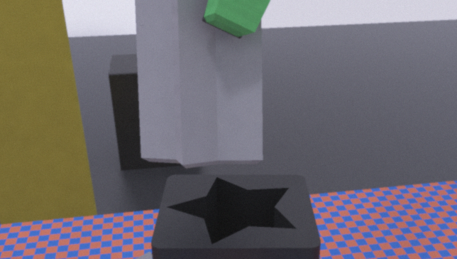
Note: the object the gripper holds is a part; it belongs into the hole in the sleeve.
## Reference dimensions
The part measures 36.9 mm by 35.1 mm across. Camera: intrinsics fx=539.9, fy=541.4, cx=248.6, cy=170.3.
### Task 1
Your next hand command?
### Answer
Swing the part's back end 18° toward the viewer, pivoting on its leading end. Shift the part 8.7 mm to the right. Then slide it straight in.
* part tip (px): (207, 160)
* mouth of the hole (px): (236, 206)
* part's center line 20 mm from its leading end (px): (205, 92)
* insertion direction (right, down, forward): [-0.01, 0.90, 0.44]
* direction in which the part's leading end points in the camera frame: [0.01, 0.99, 0.14]
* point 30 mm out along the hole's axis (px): (236, 115)
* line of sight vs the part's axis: 83°
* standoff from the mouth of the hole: 16.1 mm
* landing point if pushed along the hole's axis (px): (208, 207)
